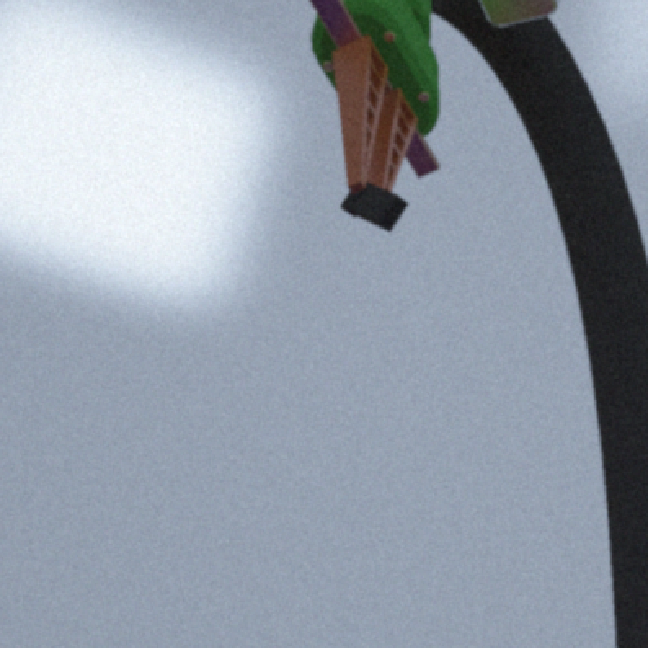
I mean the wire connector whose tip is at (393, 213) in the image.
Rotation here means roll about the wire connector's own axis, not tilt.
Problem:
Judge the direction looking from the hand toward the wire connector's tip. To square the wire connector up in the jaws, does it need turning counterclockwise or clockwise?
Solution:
counterclockwise
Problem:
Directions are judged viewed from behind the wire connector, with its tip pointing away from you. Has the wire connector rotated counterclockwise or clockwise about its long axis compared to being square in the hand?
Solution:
clockwise
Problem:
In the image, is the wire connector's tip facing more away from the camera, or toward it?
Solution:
toward
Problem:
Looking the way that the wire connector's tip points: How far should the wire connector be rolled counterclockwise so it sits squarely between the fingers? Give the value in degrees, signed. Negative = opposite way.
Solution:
18
